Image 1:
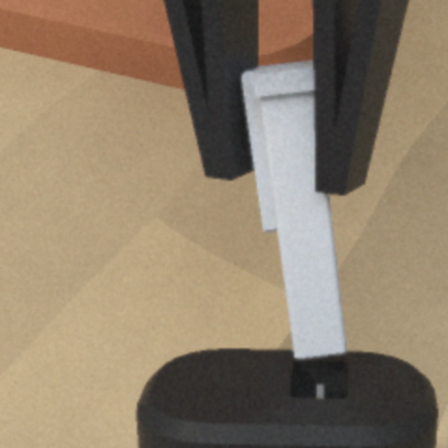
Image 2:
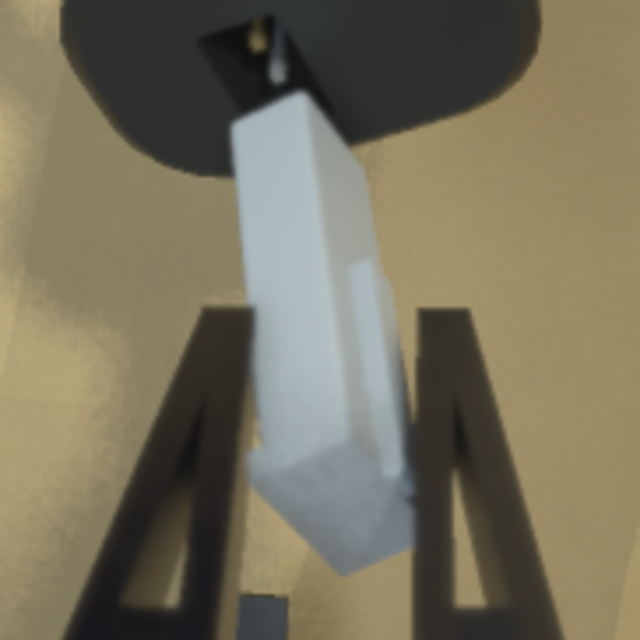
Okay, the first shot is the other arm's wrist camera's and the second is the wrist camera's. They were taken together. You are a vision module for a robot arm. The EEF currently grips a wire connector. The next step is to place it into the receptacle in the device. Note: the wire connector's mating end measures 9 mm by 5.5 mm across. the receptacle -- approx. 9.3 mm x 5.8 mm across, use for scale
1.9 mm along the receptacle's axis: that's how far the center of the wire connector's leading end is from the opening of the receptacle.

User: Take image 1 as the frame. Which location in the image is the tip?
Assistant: (319, 343)
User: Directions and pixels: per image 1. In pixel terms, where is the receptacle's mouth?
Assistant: (319, 379)
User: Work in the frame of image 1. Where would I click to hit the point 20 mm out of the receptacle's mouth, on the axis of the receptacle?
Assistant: (322, 186)
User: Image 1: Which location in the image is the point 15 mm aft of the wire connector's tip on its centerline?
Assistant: (301, 204)
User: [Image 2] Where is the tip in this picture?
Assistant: (299, 148)
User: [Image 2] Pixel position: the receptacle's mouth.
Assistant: (266, 76)
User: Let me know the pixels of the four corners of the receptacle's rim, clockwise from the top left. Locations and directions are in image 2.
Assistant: (193, 38), (276, 11), (337, 113), (256, 138)
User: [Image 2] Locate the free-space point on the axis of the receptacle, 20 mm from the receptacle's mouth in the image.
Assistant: (241, 312)
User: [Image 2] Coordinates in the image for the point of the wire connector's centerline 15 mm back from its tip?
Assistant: (321, 322)
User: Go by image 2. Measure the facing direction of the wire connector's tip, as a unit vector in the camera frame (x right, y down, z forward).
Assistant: [-0.17, -0.62, 0.77]
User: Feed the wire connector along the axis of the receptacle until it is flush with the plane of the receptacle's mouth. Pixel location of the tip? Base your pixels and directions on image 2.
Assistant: (300, 128)
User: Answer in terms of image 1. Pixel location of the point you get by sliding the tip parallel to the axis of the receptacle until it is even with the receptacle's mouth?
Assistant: (319, 359)
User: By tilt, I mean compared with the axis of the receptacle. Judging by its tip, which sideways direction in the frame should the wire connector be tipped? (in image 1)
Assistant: Left
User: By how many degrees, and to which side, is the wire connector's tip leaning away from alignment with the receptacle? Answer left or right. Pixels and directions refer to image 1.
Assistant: 8 degrees, right
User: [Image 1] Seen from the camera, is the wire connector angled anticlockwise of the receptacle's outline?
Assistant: Yes
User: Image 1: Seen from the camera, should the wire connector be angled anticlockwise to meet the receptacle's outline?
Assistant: No
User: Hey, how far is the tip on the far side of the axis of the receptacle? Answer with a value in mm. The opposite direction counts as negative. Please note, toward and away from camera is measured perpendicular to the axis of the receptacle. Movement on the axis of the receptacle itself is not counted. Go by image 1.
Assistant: 5.0
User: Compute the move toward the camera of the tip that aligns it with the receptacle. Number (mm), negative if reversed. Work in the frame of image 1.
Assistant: 5.0
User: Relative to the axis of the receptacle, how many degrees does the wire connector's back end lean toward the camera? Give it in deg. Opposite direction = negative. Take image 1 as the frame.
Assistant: -3
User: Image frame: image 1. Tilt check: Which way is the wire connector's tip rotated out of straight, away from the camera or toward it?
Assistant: The tip is rotated 3° toward the camera.
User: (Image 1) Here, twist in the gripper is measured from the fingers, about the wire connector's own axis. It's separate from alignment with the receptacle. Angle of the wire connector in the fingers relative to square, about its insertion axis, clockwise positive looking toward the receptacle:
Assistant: -27°
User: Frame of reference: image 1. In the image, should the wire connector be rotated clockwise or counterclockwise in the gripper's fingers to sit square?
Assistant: clockwise
